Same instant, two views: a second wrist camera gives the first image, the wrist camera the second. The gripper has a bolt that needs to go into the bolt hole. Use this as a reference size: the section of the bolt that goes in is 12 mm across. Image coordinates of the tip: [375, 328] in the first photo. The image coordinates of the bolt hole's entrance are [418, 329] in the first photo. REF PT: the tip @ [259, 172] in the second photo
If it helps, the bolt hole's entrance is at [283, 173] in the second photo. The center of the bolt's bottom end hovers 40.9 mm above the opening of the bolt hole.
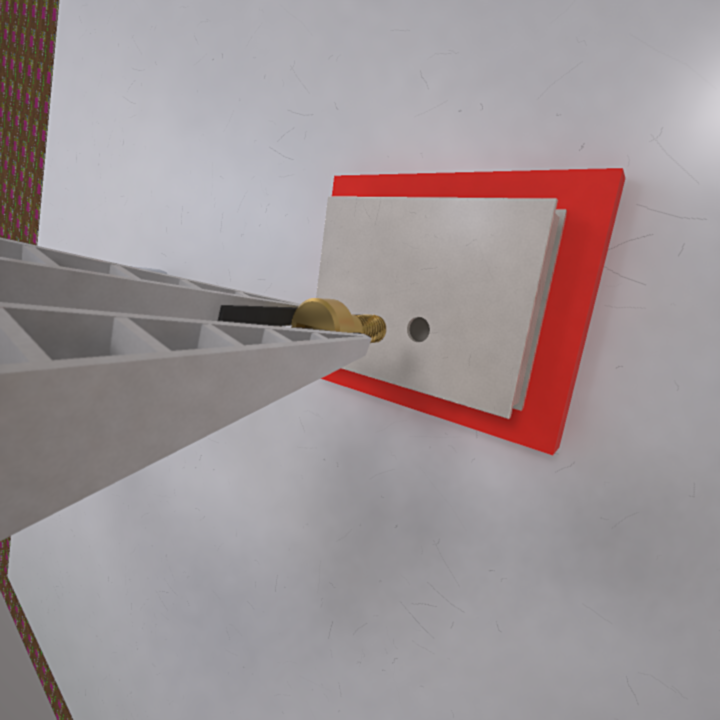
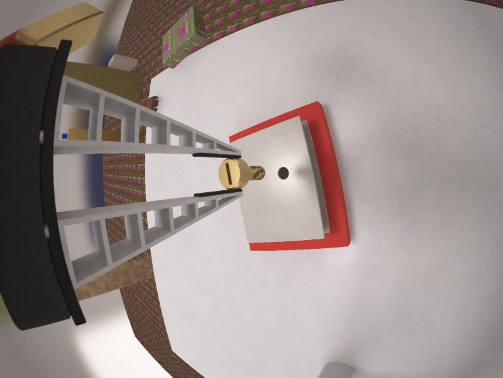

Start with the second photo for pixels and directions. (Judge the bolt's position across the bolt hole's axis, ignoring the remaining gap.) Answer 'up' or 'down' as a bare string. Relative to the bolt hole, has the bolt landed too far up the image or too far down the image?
up

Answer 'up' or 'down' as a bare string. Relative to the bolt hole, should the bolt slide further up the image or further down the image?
down

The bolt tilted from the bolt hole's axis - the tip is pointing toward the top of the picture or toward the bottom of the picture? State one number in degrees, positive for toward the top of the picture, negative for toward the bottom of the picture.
0.0

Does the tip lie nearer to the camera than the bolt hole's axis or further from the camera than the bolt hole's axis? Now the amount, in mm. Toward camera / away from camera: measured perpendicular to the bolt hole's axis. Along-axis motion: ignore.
Further, 1.5 mm

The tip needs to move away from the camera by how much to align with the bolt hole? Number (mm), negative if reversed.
-1.5
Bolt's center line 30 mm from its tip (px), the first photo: [330, 330]
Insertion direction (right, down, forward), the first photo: [0.58, -0.08, 0.81]
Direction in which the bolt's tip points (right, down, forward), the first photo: [0.58, -0.08, 0.81]
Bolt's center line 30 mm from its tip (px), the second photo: [237, 173]
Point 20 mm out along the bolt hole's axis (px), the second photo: [273, 173]
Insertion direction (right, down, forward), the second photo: [0.58, -0.08, 0.81]
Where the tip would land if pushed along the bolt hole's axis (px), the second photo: [281, 172]
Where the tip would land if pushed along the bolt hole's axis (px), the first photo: [420, 327]

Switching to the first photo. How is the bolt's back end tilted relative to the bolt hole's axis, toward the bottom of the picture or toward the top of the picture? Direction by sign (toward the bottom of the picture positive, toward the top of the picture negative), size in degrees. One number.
0.0

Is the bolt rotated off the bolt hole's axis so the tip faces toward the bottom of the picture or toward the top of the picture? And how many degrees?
0.0°
